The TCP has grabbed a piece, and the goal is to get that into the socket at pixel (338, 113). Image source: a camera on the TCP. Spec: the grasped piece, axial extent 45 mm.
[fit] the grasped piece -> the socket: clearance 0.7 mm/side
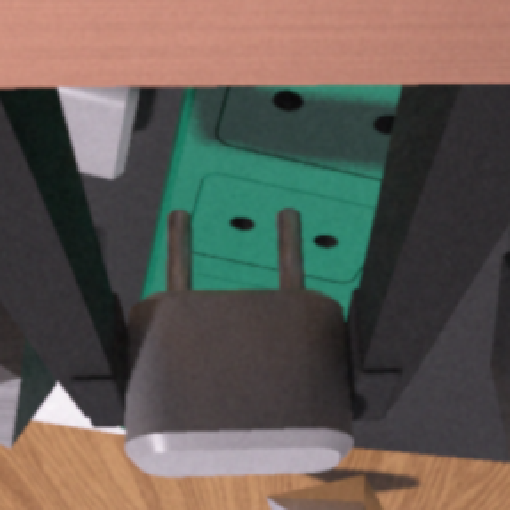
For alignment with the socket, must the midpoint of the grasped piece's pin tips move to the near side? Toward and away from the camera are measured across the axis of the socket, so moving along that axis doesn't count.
yes
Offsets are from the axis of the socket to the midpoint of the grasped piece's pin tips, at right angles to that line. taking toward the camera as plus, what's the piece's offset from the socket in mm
-4 mm
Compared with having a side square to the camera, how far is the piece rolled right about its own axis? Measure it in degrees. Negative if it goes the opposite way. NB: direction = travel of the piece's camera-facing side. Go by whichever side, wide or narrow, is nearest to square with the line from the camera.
0
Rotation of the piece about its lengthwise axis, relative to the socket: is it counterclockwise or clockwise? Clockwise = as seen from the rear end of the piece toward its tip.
counterclockwise
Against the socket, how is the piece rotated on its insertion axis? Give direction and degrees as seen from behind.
Anticlockwise 11°
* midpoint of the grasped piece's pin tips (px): (234, 213)
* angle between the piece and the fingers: 90°
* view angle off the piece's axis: 58°
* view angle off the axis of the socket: 50°
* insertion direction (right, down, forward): [0.09, -0.91, 0.41]
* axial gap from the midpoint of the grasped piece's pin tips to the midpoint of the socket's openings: 21 mm
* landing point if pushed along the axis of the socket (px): (247, 116)
